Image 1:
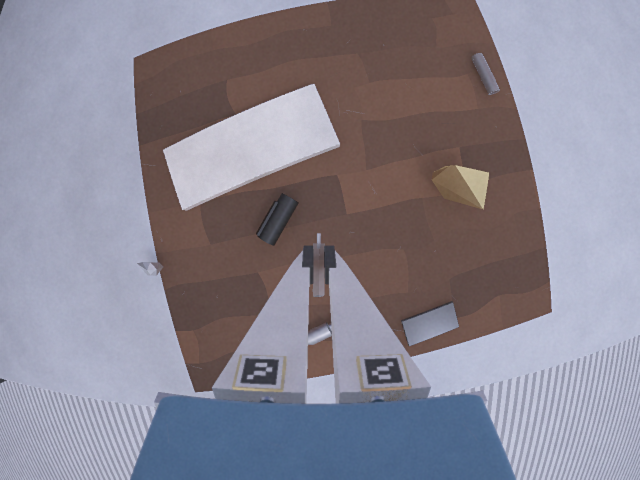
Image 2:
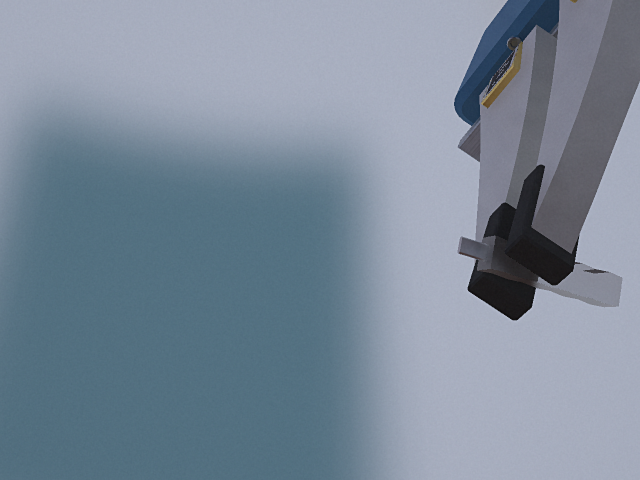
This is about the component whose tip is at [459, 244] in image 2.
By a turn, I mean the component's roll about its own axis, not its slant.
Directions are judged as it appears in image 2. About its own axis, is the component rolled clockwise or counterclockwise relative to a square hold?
clockwise
